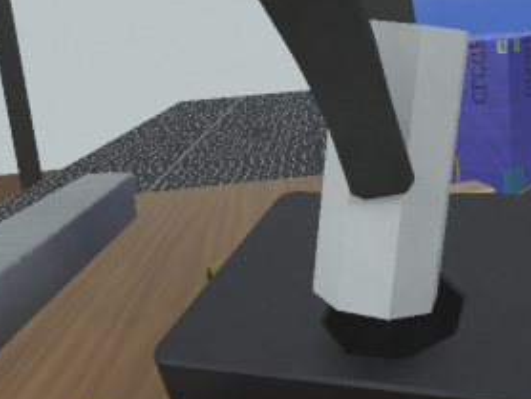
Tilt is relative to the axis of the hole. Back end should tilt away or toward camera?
toward
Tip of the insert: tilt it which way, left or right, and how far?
16° to the right
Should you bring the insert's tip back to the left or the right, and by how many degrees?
The right, 16°
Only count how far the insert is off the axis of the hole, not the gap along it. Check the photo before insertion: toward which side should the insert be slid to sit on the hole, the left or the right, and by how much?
The right, 3 mm
